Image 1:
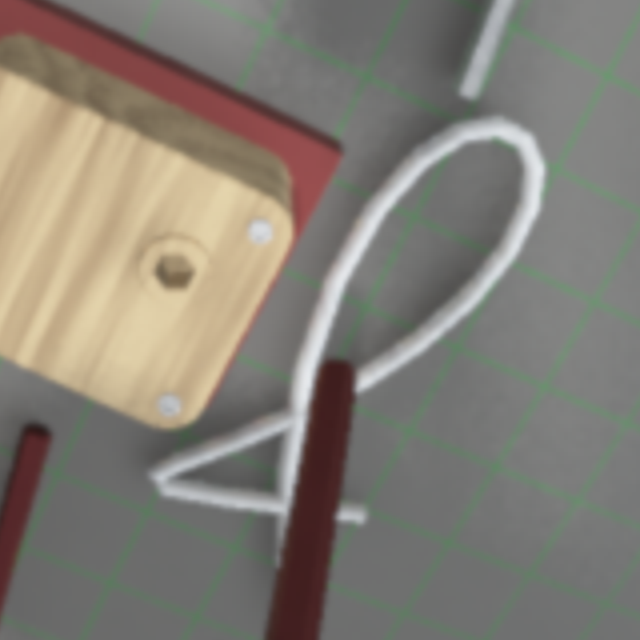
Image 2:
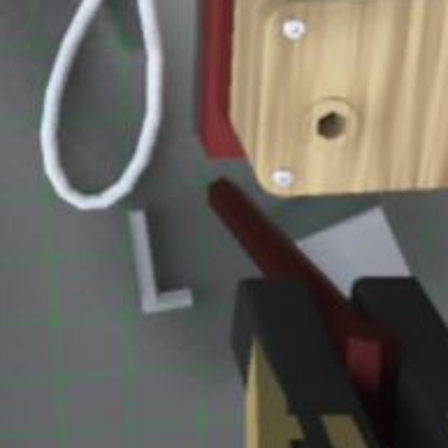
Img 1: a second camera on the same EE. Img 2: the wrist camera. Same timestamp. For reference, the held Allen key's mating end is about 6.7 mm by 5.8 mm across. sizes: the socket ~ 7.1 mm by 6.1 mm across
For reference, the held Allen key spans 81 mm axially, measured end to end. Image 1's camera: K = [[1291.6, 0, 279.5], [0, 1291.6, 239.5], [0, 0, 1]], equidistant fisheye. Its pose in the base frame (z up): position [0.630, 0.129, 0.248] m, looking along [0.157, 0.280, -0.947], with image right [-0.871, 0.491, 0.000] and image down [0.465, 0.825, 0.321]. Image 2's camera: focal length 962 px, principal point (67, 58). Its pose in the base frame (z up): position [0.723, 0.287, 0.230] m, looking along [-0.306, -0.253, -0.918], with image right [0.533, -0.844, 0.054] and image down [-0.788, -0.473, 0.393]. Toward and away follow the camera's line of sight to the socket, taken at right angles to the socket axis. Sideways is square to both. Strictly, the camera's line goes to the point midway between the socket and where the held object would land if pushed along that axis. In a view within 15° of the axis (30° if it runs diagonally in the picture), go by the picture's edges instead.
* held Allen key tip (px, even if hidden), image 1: (336, 372)
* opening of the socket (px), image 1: (174, 272)
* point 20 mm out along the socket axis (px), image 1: (163, 319)
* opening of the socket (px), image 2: (331, 126)
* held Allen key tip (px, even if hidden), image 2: (222, 193)
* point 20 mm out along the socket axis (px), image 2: (363, 174)
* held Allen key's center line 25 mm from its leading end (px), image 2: (253, 229)
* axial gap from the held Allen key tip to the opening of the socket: 18.7 mm
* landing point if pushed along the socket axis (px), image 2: (204, 146)
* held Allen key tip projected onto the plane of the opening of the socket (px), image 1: (332, 324)
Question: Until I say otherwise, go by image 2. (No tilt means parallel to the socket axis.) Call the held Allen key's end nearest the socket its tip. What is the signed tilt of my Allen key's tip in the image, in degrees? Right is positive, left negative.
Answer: -8°
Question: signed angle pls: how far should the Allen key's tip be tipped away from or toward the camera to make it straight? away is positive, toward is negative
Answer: -15°
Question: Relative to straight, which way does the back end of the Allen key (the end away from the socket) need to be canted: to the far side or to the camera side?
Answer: Far side
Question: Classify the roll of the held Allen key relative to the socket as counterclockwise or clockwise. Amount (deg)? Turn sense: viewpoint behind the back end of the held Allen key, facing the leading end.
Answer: clockwise, 3°
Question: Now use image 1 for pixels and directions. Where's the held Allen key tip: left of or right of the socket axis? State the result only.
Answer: right
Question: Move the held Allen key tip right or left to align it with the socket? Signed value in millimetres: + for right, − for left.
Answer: -25.9
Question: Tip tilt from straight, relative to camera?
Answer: 16° toward the camera.
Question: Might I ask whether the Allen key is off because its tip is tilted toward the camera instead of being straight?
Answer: Yes
